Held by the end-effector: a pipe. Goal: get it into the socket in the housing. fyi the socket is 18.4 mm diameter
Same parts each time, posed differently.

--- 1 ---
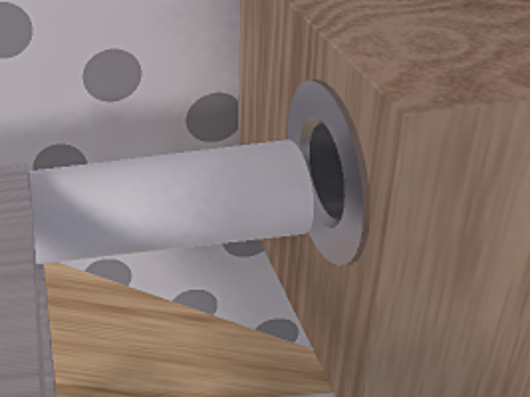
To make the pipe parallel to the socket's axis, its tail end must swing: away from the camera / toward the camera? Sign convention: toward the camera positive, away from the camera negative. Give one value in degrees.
-0.9
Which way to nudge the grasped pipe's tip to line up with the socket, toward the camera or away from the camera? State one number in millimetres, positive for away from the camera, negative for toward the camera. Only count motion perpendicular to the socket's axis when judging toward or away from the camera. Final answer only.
+2.4
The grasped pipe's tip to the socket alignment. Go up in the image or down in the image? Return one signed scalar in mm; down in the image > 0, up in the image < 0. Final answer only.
-2.1
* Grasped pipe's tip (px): (294, 186)
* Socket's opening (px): (320, 171)
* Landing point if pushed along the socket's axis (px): (327, 182)

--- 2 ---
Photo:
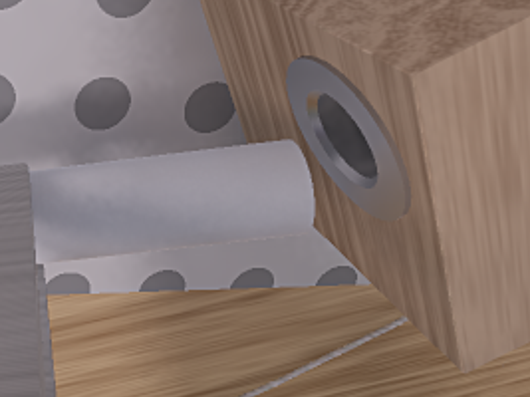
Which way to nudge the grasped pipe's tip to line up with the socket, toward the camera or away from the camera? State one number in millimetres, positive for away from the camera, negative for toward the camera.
+4.5
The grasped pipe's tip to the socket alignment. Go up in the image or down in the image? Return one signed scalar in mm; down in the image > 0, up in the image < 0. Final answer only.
-4.1
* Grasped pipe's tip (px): (295, 186)
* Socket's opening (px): (340, 139)
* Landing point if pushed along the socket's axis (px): (360, 154)

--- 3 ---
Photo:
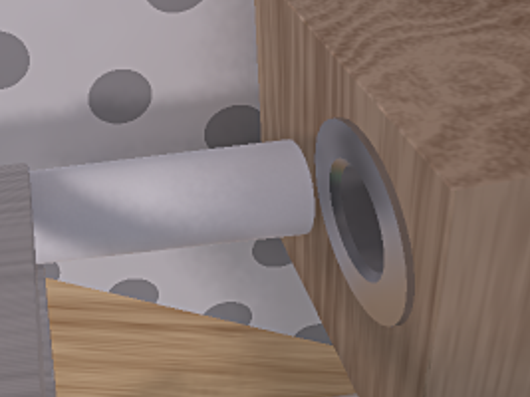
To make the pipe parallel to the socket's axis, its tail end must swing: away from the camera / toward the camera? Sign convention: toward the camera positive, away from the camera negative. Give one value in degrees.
-3.7
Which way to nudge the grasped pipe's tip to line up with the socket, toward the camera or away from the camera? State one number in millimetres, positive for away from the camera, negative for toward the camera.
-8.9
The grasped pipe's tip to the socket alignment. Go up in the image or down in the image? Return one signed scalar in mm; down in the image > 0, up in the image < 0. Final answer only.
+7.5
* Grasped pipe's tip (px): (295, 186)
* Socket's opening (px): (354, 219)
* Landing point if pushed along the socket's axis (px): (327, 180)

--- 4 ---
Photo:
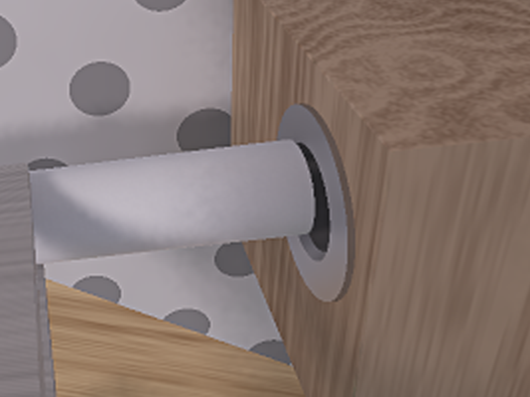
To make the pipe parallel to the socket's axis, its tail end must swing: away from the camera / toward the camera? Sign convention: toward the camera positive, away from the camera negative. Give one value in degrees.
-1.0
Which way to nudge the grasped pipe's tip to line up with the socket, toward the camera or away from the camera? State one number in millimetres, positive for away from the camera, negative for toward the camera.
-3.7
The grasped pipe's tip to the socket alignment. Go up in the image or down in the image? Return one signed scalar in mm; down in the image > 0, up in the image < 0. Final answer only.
+2.8
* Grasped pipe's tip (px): (295, 186)
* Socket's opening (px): (306, 201)
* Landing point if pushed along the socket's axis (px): (297, 186)

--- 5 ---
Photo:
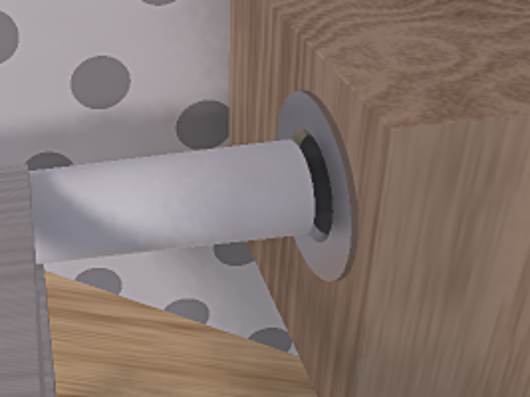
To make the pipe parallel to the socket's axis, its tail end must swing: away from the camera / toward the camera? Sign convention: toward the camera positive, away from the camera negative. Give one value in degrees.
0.0
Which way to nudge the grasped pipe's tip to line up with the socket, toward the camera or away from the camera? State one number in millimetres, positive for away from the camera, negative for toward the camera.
0.0
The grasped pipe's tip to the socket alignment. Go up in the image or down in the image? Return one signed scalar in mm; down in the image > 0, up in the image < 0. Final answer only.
0.0
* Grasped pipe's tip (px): (295, 186)
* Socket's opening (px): (308, 184)
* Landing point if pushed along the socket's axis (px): (308, 184)

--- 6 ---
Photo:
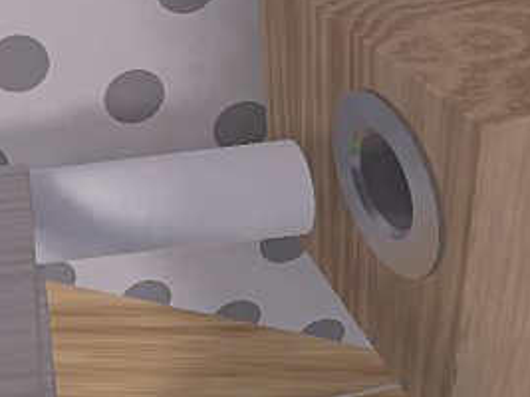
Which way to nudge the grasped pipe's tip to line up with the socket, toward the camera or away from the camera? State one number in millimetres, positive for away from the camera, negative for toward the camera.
-0.7
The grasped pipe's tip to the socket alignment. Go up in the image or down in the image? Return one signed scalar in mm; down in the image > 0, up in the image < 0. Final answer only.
+2.8
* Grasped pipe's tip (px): (295, 186)
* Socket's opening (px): (378, 182)
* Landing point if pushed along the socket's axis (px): (371, 168)
